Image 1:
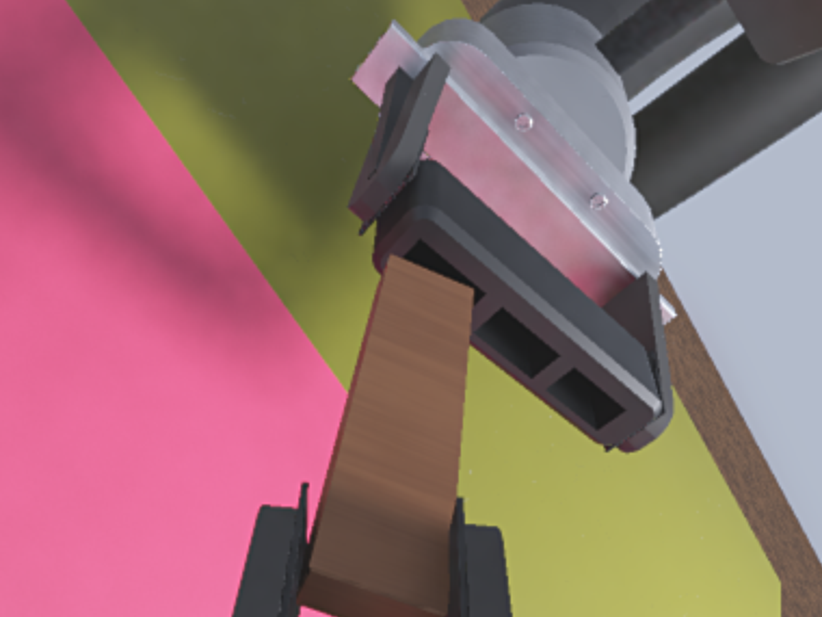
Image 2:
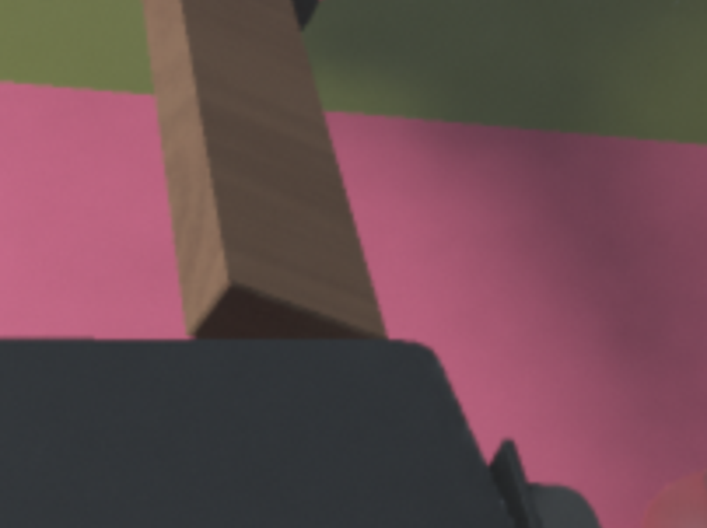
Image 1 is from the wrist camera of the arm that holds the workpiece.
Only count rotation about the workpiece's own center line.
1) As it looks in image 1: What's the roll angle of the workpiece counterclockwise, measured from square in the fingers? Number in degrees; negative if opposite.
-15.8

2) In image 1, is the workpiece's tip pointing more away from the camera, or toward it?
away

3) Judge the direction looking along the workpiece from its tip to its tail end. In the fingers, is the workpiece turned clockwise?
no

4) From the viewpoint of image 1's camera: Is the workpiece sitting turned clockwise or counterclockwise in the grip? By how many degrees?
clockwise, 15.8°
